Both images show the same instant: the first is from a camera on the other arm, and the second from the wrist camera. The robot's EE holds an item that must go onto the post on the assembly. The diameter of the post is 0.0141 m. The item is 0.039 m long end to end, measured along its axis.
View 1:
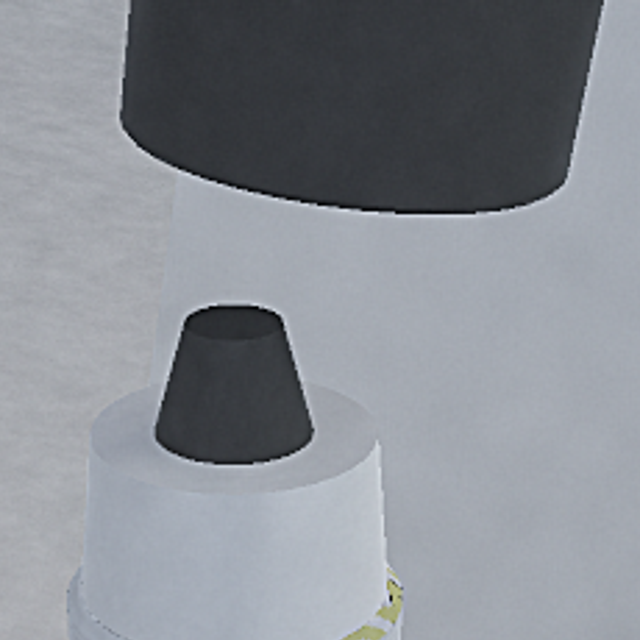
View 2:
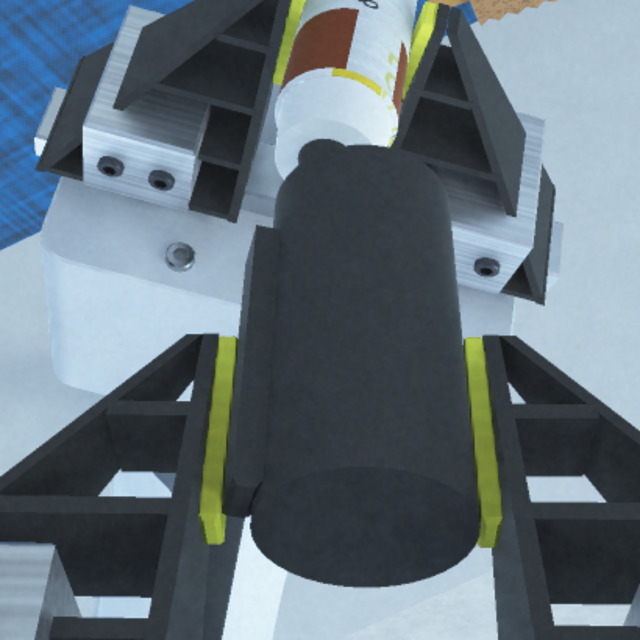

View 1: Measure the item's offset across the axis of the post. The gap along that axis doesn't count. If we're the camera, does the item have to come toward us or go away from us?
toward us

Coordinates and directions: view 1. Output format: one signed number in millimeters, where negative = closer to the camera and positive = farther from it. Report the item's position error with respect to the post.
4

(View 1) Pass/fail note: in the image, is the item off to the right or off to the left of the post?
Off to the right

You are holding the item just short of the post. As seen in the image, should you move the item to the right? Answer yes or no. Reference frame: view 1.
No

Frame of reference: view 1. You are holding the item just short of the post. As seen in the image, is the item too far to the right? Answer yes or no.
Yes

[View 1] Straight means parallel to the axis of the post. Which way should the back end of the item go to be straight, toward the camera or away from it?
Toward the camera, by 2°.

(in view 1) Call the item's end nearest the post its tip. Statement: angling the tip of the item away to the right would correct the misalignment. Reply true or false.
true

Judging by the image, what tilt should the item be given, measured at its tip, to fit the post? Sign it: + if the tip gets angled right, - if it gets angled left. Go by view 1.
7°
